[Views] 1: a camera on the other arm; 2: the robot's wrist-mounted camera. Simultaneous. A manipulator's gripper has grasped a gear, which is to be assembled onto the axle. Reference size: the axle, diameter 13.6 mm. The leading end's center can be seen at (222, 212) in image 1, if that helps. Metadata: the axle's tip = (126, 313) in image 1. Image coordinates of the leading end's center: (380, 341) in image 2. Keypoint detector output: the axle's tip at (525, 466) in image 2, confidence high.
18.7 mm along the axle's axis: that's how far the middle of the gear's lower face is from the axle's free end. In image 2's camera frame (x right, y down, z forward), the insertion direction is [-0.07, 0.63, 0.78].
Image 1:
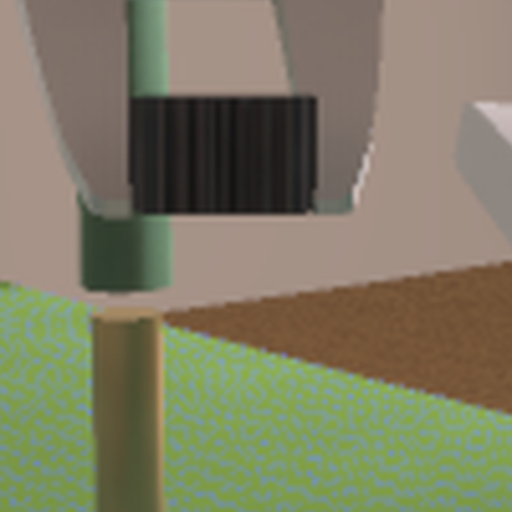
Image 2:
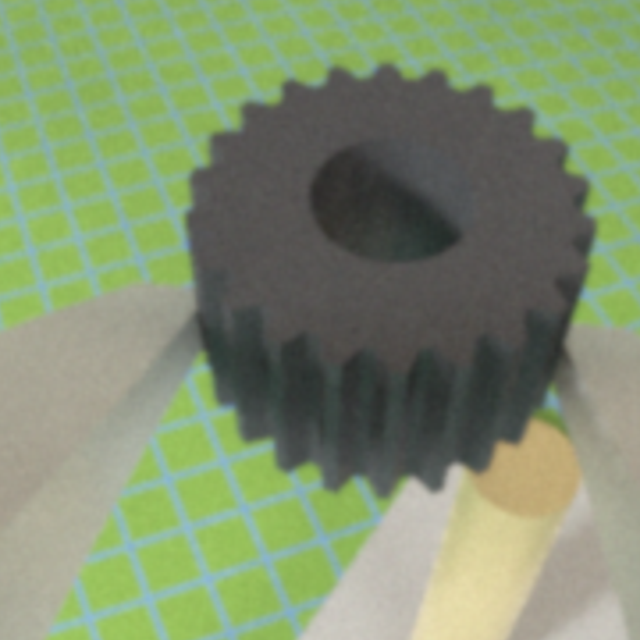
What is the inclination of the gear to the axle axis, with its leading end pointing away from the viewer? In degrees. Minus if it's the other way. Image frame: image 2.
4
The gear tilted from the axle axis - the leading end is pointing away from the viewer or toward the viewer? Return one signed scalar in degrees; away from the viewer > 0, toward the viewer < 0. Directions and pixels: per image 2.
4
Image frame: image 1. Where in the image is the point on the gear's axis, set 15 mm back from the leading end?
(222, 131)
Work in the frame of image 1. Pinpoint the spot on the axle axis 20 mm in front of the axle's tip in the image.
(123, 208)
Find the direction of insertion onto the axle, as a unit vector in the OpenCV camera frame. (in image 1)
[0.04, 1.00, 0.03]
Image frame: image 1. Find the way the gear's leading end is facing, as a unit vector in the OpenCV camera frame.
[0.00, 1.00, -0.03]
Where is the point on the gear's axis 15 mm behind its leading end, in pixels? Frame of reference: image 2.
(388, 246)
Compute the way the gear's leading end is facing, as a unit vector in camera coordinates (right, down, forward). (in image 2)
[-0.03, 0.57, 0.82]
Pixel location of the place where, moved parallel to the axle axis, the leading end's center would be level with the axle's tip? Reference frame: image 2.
(365, 442)
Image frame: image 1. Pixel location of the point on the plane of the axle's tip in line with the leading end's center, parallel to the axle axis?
(224, 310)
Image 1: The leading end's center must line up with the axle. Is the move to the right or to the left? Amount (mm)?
18.6 mm left
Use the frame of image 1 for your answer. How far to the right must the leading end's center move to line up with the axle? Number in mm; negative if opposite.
-18.6
